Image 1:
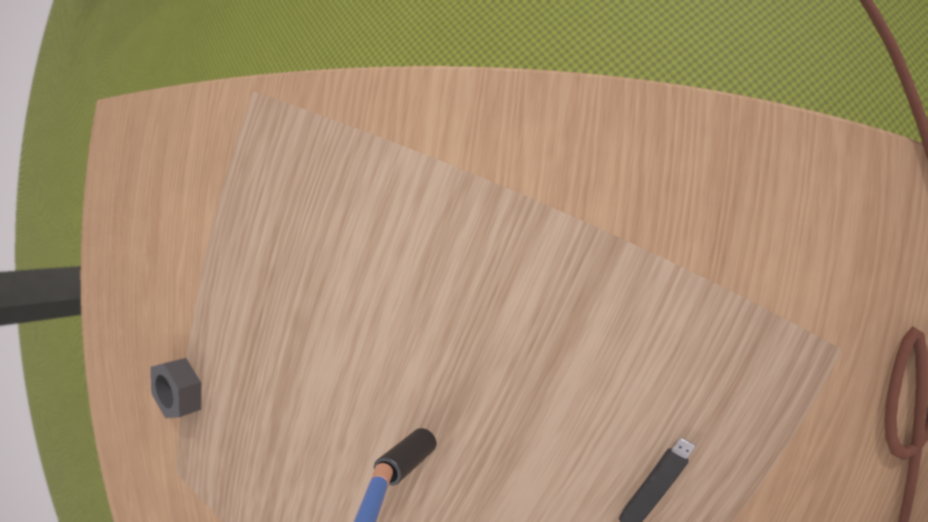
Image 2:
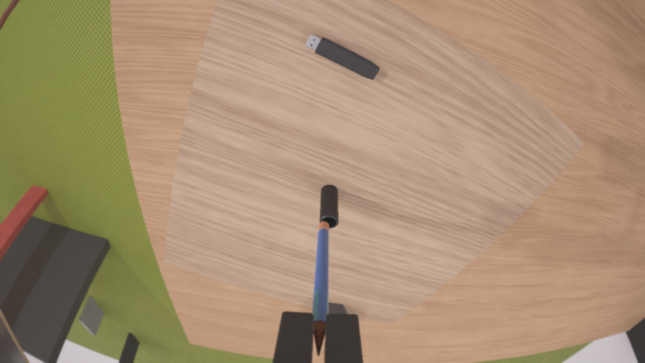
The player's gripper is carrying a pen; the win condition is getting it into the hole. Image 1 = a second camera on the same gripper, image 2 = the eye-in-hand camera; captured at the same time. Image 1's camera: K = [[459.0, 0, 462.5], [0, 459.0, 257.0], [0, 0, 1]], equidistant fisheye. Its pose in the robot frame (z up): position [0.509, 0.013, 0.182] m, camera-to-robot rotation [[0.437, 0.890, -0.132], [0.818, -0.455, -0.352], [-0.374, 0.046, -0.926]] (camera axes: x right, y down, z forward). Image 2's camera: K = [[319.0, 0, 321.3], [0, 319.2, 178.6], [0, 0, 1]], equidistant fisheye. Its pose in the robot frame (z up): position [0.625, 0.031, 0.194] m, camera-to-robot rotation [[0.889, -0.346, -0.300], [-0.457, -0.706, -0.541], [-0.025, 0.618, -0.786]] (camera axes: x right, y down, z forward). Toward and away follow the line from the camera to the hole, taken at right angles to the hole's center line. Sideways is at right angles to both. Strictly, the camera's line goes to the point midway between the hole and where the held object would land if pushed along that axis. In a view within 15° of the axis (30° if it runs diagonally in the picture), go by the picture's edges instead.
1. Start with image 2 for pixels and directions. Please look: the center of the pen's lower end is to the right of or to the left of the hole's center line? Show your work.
Leading end at [323, 225], hole at [329, 222]
Gap along the axis ≈ 4.7 mm
Pushed straight in, it lands at [323, 220]
Its miss has a component of 5.2 px to the left
Scale that way ≈ 1.4 px/mm
Offset = 5.2 / 1.4 = 3.7 mm
Final answer: Left
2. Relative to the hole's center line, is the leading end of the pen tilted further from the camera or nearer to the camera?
Further
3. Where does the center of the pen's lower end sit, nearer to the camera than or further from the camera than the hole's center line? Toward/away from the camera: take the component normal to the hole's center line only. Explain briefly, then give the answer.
Image 2: leading end at [323, 225], hole at [329, 222]
Image 1: leading end at [384, 469], hole at [387, 471]
Let g be the gap along the axis, d the offset away from image 2's camera, and s the offset to the right in image 2
s ≈ -3.7 mm
In image 2 it looks 2.2 mm out along the axis: 0.72 g + 0.7 d + 0.01 s = 2.2
In image 1 it looks -1.4 mm across the axis (down is positive): -0.72 d + 0.7 s = -1.4
Solving: g = 4.7 mm, d = -1.7 mm
Final answer: Nearer
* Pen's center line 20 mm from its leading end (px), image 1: [374, 495]
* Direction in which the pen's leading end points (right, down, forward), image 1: [0.01, -0.04, 1.00]
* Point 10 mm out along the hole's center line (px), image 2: [328, 232]
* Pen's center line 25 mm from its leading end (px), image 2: [323, 242]
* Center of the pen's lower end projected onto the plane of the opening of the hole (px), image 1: [389, 465]
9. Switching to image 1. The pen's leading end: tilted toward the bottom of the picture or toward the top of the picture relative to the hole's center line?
Up
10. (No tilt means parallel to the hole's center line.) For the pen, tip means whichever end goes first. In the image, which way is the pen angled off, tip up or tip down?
Tip up
